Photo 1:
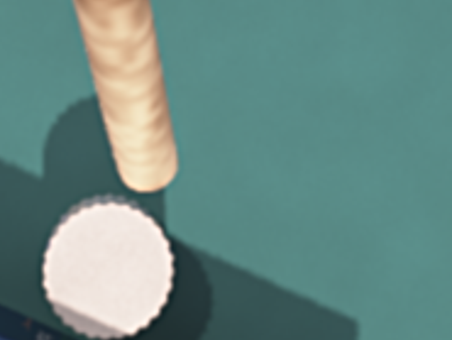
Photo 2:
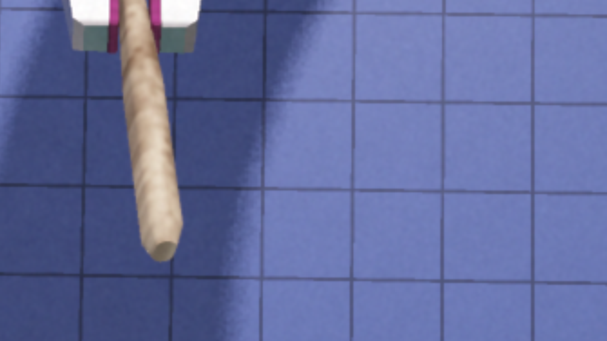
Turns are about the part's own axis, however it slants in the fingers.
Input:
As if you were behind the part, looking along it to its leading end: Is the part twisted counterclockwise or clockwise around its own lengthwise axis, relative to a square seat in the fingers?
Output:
counterclockwise

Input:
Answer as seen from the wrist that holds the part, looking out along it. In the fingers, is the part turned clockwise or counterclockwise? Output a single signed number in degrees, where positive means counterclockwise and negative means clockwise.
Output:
12

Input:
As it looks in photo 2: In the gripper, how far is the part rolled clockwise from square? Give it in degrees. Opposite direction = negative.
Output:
12

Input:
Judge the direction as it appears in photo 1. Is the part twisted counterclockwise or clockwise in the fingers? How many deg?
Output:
12° counterclockwise
